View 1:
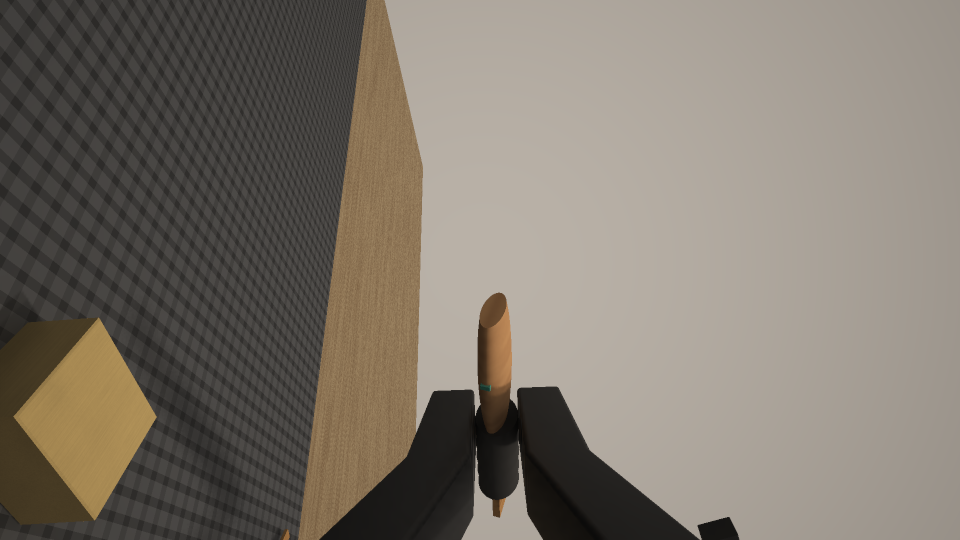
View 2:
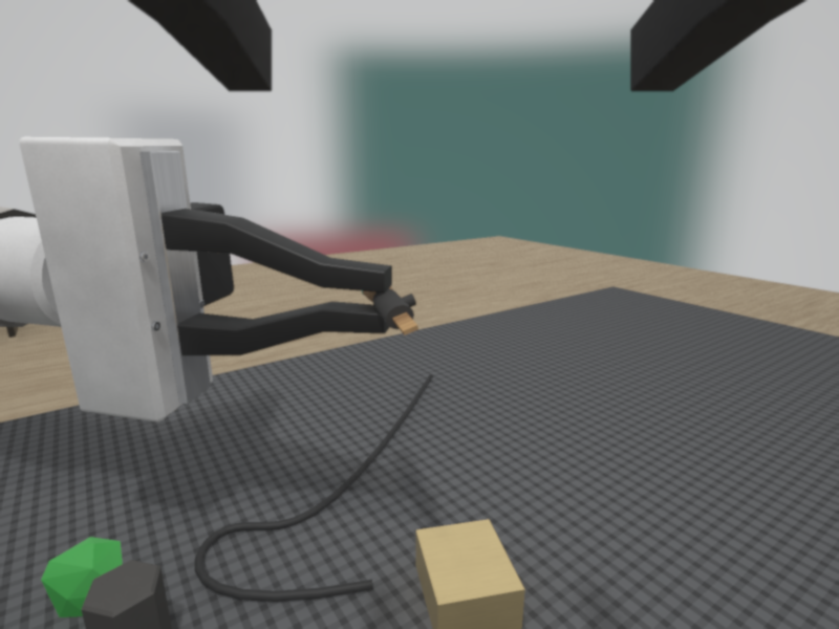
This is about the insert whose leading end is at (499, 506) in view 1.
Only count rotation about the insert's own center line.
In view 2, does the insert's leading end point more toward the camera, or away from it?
toward
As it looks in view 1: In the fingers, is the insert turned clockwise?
yes
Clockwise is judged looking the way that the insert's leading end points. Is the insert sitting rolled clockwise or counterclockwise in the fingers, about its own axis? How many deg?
clockwise, 18°
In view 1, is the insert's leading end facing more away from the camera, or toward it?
away
